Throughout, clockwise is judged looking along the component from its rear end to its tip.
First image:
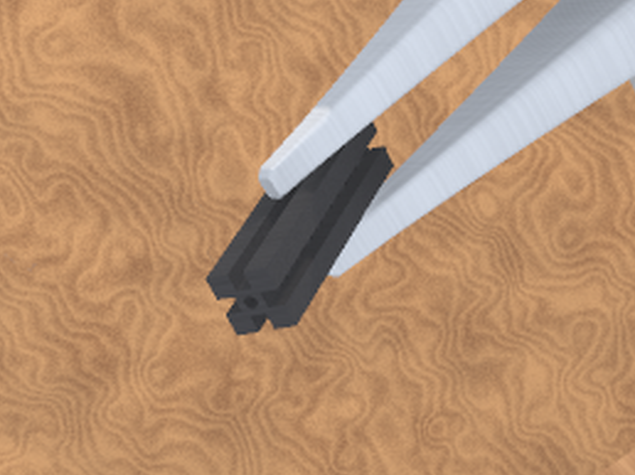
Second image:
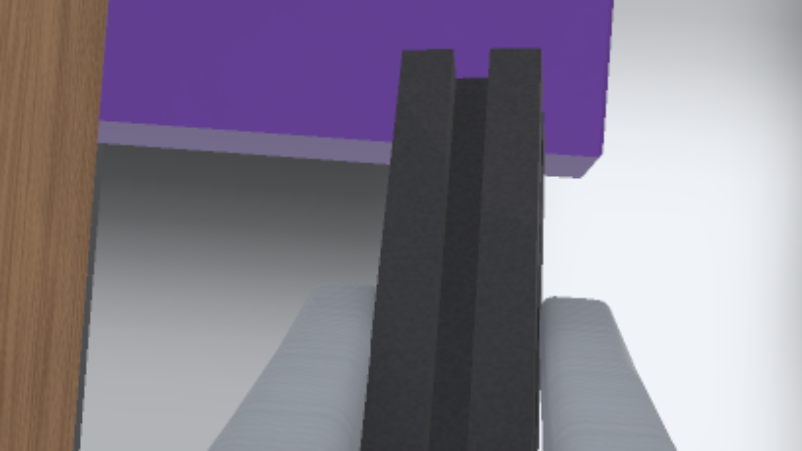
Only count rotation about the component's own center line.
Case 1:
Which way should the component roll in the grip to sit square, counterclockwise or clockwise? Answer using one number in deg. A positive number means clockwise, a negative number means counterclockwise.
6
